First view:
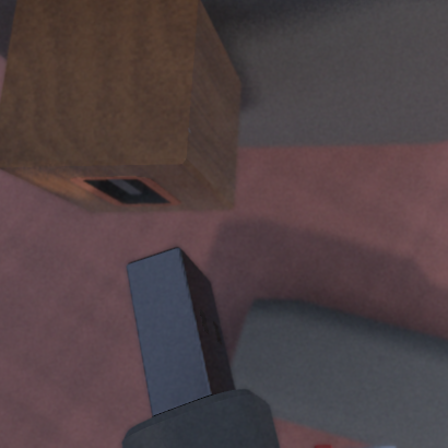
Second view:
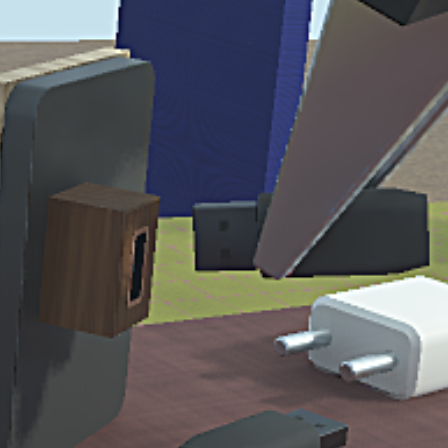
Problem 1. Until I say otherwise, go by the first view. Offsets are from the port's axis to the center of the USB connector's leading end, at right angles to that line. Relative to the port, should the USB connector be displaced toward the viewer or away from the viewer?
Away from the viewer
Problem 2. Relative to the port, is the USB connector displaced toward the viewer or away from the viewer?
Toward the viewer
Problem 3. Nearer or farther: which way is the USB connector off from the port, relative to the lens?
Nearer
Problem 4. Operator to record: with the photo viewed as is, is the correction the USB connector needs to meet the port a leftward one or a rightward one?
Leftward
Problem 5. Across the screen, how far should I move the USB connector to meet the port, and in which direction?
4 mm to the left
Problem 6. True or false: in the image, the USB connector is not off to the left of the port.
True
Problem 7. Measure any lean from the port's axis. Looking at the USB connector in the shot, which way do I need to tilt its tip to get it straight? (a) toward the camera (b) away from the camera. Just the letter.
a
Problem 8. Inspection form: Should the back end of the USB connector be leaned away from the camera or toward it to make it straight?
The back end should be leaned 14° away from the camera.
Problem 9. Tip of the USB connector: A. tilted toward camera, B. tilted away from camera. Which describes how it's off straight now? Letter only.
B
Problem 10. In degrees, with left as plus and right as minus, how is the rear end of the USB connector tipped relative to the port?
-15°
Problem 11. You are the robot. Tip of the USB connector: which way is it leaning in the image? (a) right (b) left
b
